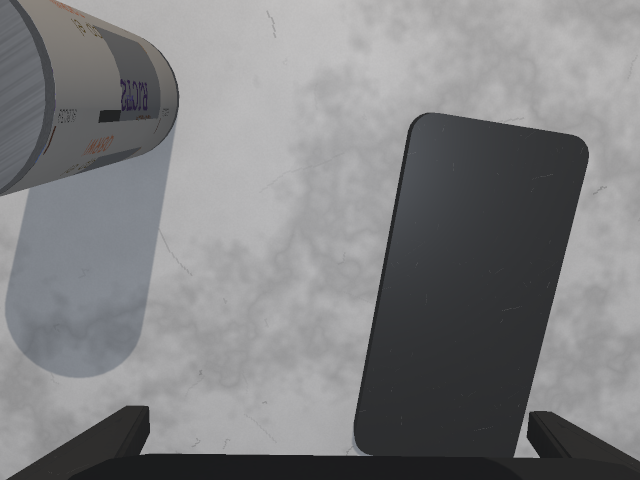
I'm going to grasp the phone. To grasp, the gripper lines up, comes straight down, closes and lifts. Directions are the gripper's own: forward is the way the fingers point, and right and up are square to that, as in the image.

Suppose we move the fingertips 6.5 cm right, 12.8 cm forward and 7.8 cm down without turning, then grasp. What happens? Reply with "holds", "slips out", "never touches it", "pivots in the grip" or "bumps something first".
bumps something first

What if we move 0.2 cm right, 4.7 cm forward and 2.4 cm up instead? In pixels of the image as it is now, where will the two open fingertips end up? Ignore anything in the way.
(192, 268) and (485, 274)

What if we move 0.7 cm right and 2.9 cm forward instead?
(200, 366) and (513, 371)

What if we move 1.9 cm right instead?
(230, 420) and (605, 425)

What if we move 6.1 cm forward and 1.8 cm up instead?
(195, 273) and (466, 279)

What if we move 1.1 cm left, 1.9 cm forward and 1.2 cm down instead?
(126, 423) and (456, 427)

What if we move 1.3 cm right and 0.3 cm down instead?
(204, 429) and (578, 434)
